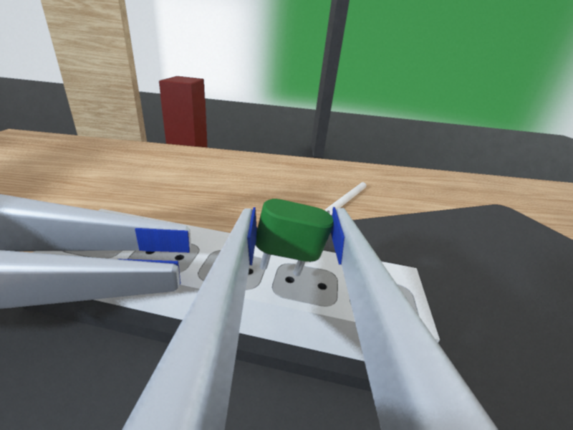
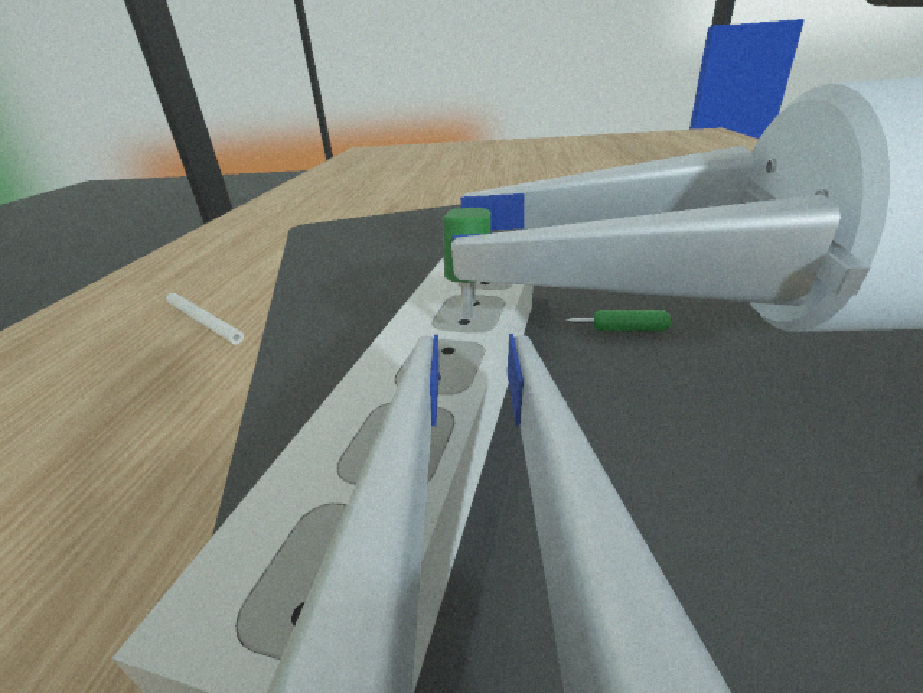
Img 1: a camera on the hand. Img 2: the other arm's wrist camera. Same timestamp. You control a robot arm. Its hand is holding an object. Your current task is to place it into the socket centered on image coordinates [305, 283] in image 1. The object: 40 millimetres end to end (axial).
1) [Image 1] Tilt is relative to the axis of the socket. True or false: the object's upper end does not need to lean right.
true

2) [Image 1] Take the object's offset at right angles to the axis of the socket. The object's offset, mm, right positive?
-15 mm

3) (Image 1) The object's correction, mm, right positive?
15 mm

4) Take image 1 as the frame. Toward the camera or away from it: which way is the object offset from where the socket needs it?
Toward

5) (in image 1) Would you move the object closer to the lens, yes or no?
No

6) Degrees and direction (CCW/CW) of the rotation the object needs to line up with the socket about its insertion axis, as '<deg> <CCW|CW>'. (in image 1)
10.6 CW

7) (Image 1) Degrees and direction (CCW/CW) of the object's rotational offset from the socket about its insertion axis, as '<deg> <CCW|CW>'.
10.6 CCW

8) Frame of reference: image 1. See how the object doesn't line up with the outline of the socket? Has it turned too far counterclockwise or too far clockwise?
counterclockwise
